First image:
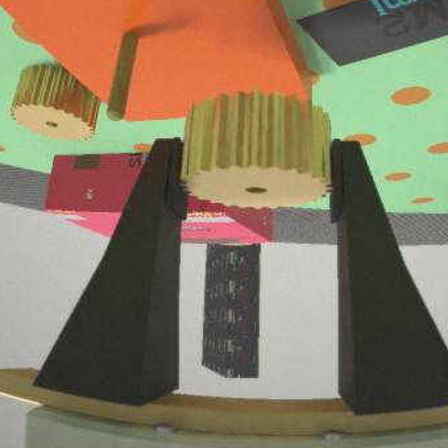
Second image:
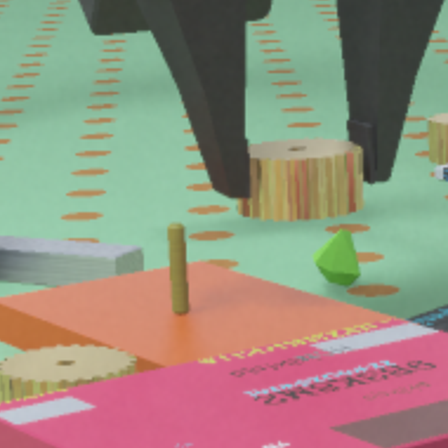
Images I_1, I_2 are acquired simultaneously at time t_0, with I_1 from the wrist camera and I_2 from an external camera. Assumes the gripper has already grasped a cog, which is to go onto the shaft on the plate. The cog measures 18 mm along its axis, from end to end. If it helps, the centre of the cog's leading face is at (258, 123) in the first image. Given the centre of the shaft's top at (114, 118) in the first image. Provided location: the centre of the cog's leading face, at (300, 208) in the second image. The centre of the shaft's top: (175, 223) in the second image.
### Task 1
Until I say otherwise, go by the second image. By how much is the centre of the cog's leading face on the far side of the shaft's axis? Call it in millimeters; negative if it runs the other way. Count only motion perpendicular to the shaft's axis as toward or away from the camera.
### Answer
13
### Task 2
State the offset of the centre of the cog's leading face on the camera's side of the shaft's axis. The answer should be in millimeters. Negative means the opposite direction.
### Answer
-13
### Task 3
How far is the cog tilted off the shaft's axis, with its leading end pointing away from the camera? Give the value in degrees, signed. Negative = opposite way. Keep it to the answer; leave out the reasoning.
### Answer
0
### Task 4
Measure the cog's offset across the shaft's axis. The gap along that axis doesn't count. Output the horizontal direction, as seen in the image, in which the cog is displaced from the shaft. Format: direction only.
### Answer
right
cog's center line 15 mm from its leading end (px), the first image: (256, 178)
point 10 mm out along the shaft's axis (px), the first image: (108, 152)
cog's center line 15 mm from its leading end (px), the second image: (297, 159)
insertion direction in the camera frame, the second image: [0.07, 0.99, 0.13]
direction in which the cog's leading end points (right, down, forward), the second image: [0.07, 0.99, 0.13]
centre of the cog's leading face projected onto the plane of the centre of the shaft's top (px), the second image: (300, 209)
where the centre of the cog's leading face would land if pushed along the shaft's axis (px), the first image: (258, 122)
